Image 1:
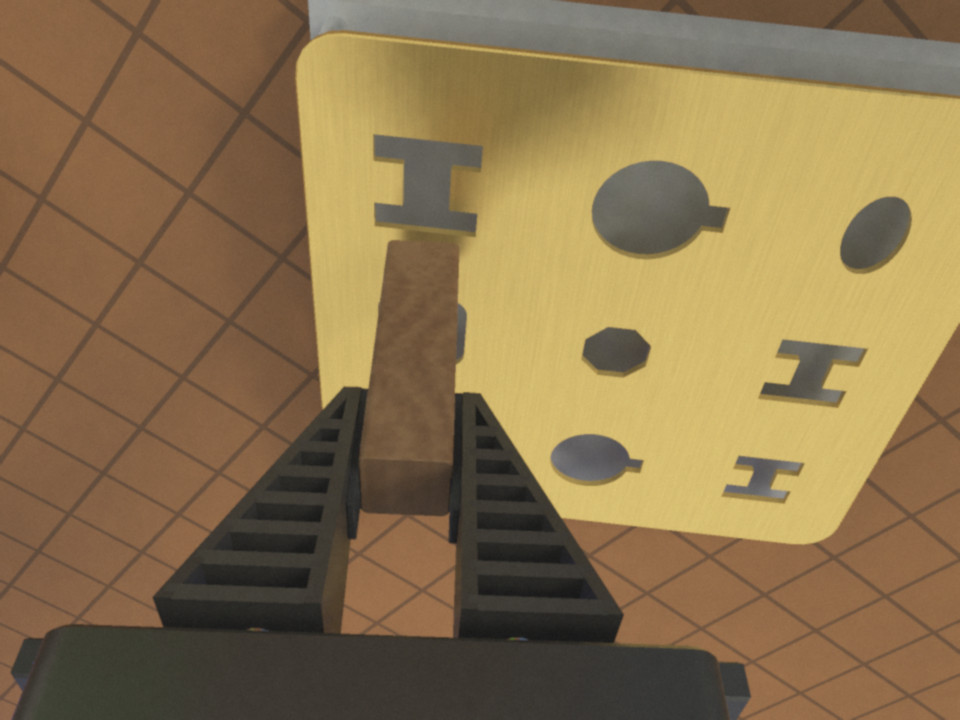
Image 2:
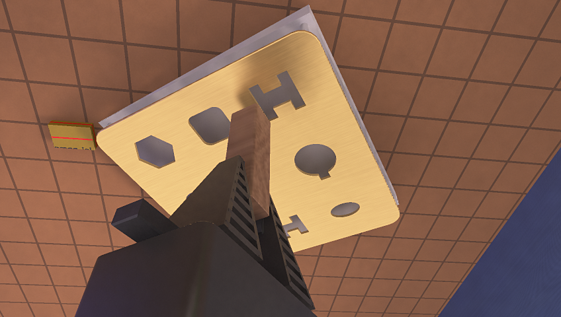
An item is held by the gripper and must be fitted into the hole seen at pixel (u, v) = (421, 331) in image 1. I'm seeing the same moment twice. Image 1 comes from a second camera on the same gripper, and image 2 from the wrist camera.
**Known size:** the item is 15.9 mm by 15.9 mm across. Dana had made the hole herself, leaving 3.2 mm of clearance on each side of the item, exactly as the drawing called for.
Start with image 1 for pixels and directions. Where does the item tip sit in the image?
(422, 269)

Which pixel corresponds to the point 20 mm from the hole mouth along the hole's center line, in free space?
(410, 386)

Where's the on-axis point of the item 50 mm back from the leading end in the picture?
(409, 437)

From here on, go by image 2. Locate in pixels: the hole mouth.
(212, 126)

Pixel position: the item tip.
(251, 118)

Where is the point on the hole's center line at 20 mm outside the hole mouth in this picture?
(206, 148)

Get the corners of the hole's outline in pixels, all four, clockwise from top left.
(184, 119), (217, 104), (238, 133), (207, 147)

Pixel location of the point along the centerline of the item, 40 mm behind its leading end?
(247, 173)

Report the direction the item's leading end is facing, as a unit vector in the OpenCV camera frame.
[0.00, -0.69, 0.72]

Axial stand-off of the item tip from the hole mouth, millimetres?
9 mm

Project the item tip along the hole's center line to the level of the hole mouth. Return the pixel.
(252, 110)

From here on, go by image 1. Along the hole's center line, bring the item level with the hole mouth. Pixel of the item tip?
(428, 246)

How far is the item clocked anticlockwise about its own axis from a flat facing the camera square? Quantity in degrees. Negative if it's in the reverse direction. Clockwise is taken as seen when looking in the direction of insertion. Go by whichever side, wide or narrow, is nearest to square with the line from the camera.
+2

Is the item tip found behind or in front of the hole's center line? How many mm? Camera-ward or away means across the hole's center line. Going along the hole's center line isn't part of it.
in front, 26 mm

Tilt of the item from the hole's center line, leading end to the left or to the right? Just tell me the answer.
left

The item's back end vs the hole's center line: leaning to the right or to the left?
right

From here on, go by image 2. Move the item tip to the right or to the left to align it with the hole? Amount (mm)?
left, 20 mm

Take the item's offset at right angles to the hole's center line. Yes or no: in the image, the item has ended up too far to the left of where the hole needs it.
No
